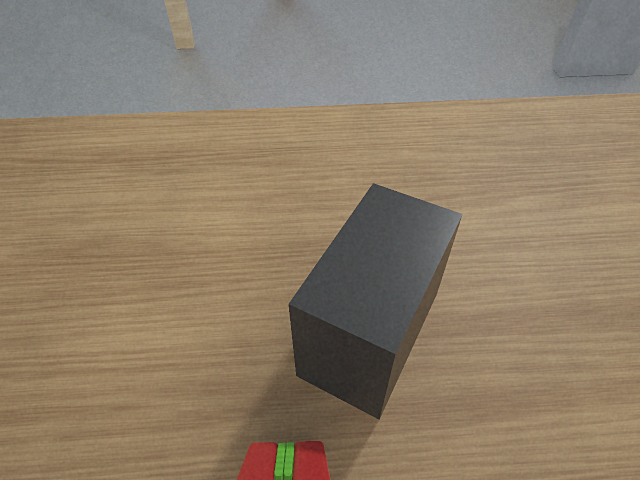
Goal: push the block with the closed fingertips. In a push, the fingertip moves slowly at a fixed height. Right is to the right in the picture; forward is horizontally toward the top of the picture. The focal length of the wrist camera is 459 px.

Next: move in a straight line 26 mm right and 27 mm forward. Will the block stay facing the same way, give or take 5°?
No

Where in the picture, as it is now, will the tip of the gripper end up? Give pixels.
(367, 380)

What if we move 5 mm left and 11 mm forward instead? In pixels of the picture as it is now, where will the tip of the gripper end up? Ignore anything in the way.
(271, 430)

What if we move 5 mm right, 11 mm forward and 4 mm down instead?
(304, 434)
